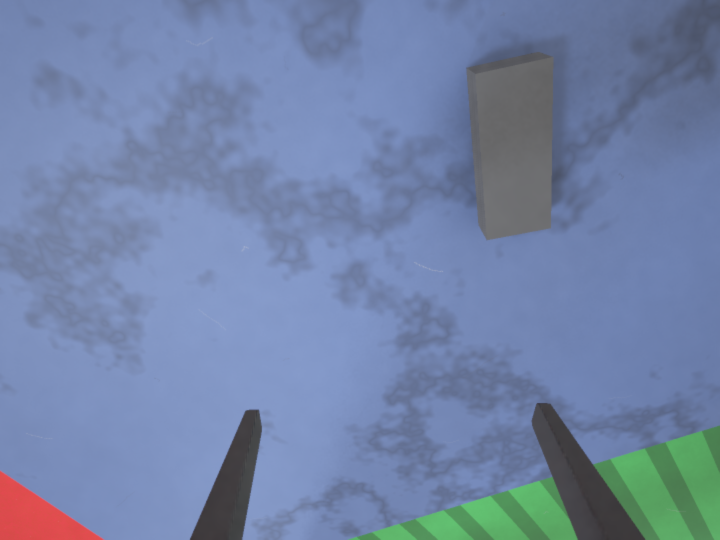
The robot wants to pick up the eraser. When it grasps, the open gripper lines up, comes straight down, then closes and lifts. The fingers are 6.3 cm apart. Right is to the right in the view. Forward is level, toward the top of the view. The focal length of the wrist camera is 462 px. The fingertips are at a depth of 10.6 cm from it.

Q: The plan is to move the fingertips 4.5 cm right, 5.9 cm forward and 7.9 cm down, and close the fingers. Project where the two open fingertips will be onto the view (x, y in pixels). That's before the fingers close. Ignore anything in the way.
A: (425, 81) and (625, 79)

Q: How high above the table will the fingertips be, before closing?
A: 0.8 cm

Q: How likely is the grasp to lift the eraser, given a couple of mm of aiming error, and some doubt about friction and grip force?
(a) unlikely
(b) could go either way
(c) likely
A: c

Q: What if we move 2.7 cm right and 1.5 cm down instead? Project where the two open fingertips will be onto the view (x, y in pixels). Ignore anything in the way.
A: (374, 371) and (617, 366)

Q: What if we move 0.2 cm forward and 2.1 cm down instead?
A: (272, 349) and (508, 344)

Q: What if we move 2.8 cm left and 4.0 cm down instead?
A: (189, 314) and (398, 310)
